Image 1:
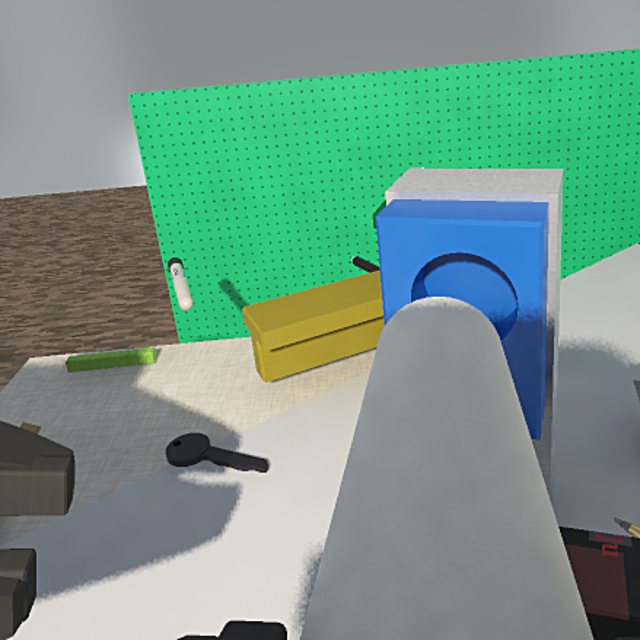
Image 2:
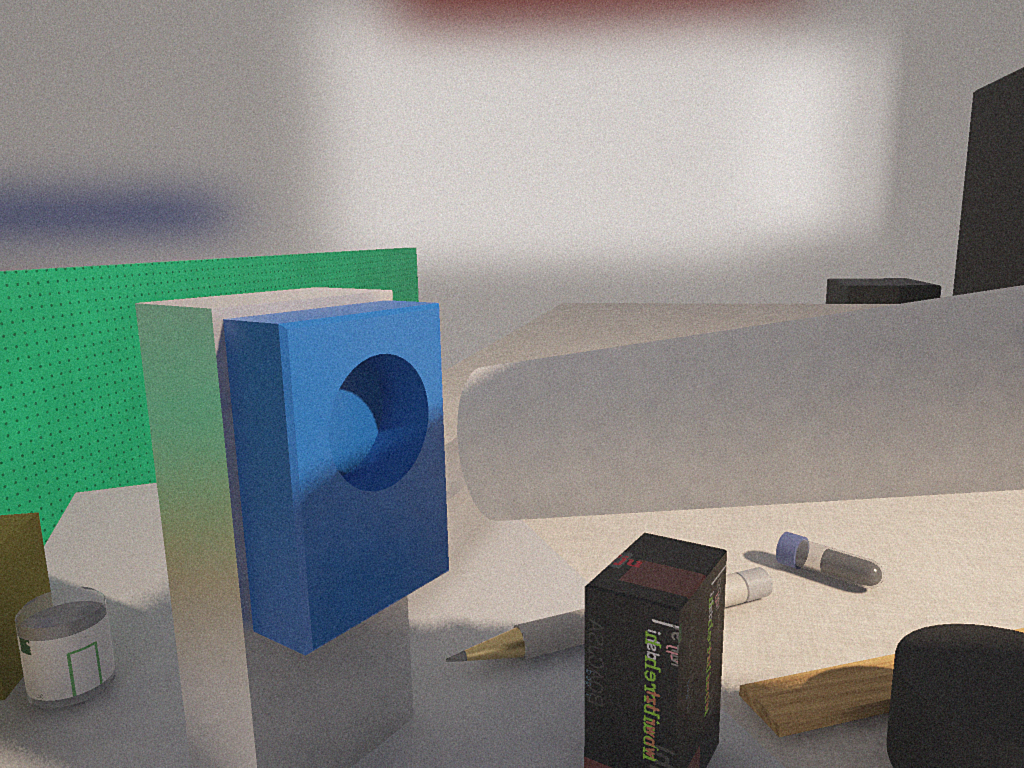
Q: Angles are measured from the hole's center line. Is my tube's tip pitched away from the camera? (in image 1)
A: Yes.
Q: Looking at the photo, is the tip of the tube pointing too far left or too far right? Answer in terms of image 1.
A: It's pointing too far left.
